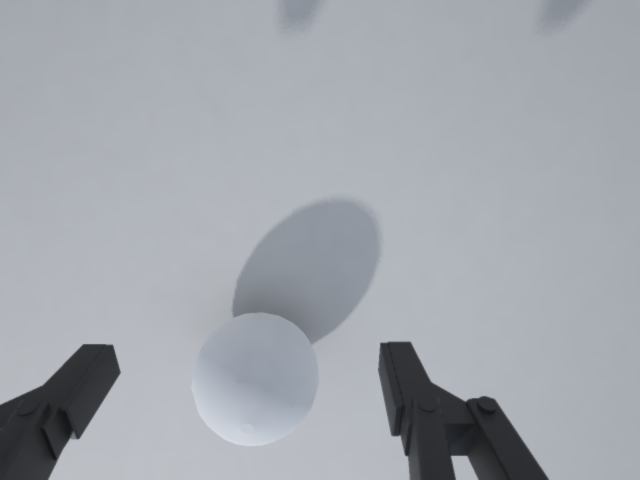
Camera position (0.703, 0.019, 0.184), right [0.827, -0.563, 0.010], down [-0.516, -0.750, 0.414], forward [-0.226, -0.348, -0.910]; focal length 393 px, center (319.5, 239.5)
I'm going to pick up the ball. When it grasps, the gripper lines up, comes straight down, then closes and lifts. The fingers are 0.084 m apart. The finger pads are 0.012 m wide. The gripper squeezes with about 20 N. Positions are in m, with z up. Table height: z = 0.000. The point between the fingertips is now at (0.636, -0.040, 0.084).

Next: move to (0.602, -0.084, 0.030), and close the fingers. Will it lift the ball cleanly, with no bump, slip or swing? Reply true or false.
true

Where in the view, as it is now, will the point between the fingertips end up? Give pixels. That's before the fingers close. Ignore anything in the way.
(266, 370)

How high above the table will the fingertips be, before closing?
0.030 m
